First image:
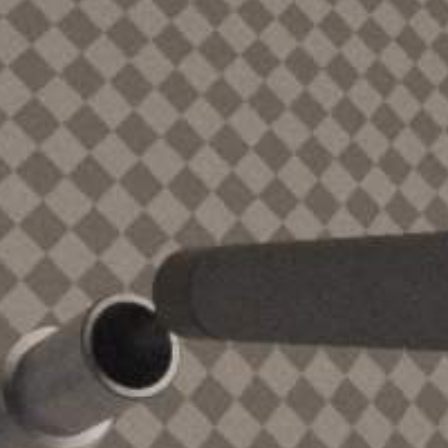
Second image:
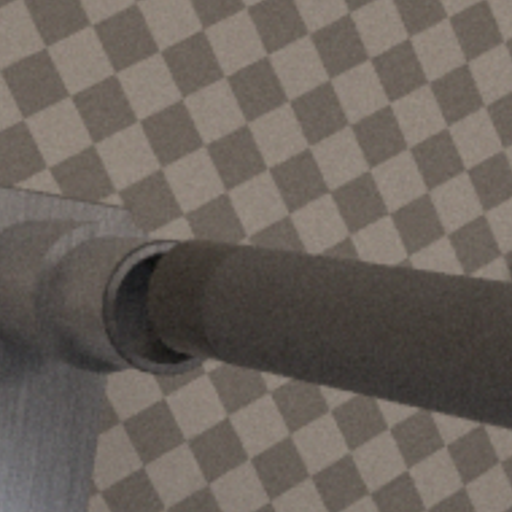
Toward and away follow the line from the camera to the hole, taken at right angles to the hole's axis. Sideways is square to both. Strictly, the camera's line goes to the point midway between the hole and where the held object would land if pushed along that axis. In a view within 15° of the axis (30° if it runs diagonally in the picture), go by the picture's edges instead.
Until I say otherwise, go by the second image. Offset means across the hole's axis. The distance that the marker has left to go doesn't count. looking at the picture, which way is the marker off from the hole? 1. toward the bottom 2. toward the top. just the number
2
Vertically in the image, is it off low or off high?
High
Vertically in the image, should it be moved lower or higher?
Lower
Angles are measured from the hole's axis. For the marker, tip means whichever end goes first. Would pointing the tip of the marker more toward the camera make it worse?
Yes
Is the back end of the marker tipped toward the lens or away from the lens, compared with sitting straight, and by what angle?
Away from the lens, 17.0°
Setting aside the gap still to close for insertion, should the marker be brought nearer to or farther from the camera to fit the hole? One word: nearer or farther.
farther
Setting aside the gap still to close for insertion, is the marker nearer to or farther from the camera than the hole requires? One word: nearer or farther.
nearer
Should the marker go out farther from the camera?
Yes
